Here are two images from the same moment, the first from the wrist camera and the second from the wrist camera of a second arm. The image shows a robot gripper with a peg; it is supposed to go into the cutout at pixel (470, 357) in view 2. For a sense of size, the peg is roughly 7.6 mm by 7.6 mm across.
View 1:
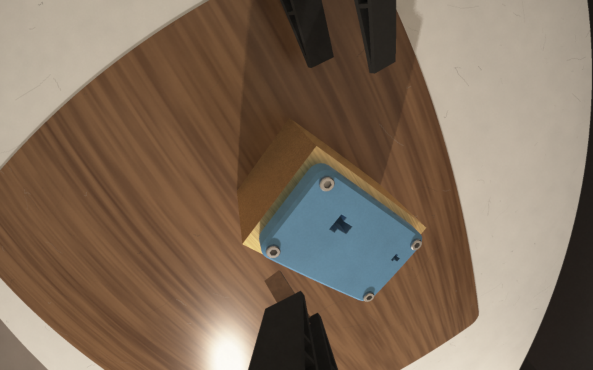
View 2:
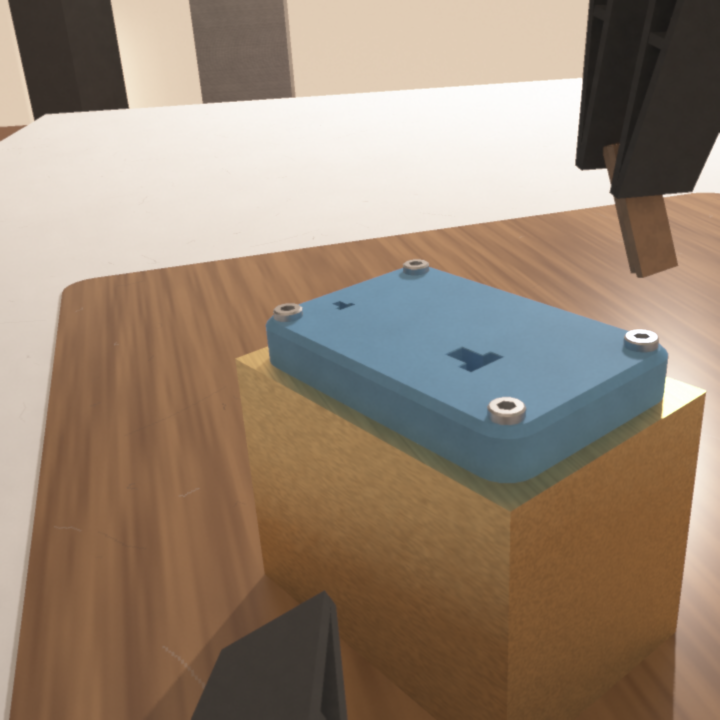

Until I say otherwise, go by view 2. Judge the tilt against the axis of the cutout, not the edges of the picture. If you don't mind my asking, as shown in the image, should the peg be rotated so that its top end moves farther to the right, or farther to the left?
Its top end should move 16° farther to the right.
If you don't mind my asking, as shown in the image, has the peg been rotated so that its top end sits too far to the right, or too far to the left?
Its top end sits 16° too far to the left.
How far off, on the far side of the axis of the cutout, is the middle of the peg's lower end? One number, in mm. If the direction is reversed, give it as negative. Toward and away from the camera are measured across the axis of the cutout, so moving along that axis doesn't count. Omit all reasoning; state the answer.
14
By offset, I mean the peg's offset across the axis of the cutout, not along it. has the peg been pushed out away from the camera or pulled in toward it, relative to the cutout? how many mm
pushed out away from the camera, 14 mm
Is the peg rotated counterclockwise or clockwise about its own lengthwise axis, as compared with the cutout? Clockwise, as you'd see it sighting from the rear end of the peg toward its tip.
Clockwise
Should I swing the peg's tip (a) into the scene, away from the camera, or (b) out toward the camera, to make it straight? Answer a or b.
a
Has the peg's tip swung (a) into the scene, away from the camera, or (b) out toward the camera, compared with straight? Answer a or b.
b
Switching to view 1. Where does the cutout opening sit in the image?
(342, 226)
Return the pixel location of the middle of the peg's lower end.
(275, 279)
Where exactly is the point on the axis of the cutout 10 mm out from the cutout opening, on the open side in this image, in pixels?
(350, 237)
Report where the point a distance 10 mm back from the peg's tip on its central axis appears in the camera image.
(286, 296)
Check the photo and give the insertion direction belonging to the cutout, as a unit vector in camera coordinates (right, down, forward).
[-0.21, -0.39, 0.90]
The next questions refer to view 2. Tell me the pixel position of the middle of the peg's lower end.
(649, 271)
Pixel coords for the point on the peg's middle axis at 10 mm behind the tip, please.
(637, 220)
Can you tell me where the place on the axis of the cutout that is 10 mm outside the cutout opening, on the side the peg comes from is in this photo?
(470, 308)
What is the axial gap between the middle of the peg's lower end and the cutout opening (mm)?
13 mm
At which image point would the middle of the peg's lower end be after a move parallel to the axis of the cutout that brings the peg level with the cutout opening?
(643, 332)
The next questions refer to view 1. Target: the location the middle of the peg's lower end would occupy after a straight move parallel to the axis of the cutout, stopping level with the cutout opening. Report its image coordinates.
(271, 261)
